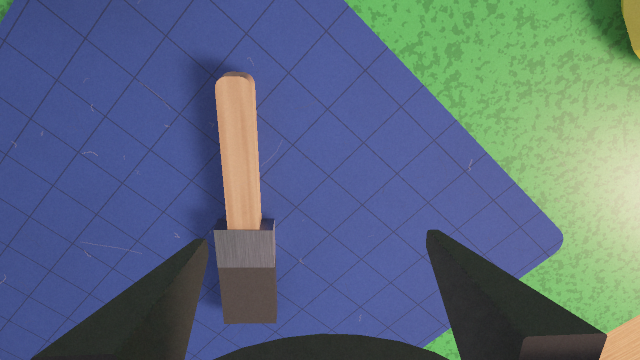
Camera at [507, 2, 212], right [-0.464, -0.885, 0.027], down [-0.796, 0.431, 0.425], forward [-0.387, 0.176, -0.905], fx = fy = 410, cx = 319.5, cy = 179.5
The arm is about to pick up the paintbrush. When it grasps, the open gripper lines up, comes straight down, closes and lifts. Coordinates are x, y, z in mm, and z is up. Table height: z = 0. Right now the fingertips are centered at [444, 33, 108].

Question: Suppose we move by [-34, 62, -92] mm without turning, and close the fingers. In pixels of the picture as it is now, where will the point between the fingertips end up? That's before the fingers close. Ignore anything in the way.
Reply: [245, 239]

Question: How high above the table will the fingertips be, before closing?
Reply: 16 mm

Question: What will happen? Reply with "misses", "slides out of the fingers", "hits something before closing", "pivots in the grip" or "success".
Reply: misses

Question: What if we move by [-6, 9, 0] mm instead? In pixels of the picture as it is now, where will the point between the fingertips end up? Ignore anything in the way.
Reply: [300, 267]

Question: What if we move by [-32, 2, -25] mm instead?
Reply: [349, 269]
